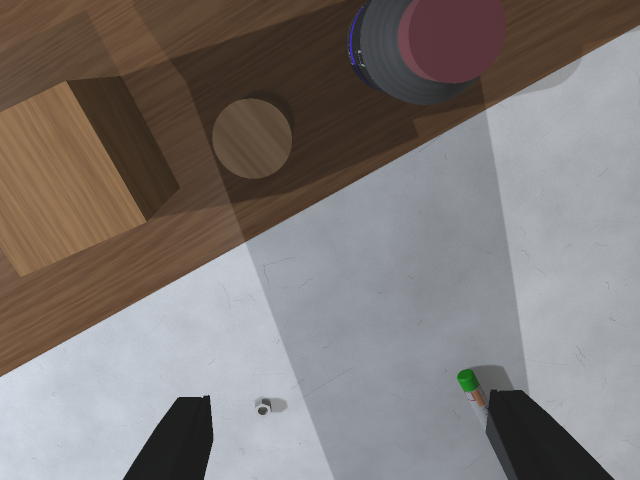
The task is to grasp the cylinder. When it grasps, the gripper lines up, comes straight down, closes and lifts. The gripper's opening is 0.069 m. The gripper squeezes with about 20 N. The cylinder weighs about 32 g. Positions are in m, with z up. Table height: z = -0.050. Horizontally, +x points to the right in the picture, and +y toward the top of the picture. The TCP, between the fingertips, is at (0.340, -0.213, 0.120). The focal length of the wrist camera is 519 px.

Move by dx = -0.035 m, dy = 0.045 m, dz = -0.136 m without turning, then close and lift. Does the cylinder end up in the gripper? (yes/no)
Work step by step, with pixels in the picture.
Open fingertips: (180, 147) and (328, 146)
Their height above the table: 0.034 m
Way in: clear.
The fingers overlap it by 0.031 m from their tips.
Width at the pads: 0.031 m
Once gripped, the pads press on it about 5° from head-on.
Weight: about 32 g
Center of mass: (259, 129), 0.008 m horizontally from the middle of where it's gripped
The pads can hold that.
Answer: yes

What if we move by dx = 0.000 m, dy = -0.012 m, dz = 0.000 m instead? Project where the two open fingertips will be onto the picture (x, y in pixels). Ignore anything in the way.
(215, 454) and (482, 448)

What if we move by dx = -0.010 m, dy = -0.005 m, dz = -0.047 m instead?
(205, 339) and (409, 335)

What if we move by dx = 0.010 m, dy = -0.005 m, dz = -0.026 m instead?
(261, 372) and (489, 367)
